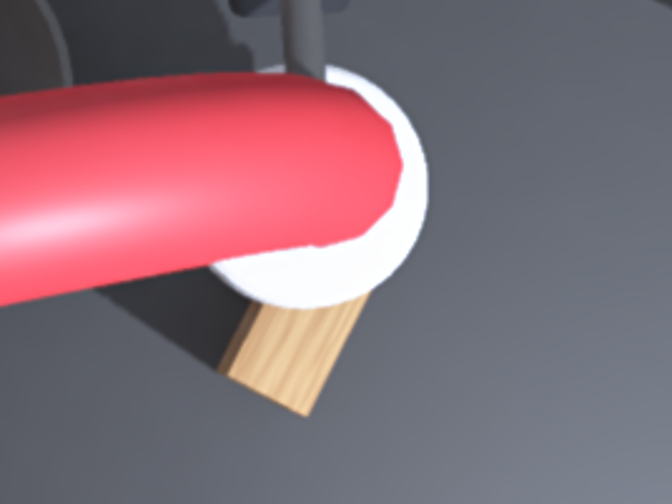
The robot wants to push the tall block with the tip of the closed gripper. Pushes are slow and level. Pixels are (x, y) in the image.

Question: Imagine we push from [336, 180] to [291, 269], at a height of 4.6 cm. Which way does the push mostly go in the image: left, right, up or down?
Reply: down

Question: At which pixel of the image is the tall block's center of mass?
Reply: [290, 330]

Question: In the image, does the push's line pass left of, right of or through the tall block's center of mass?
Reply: Left of it

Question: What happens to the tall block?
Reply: It slides, and turns counterclockwise by about 20° (seen from above).
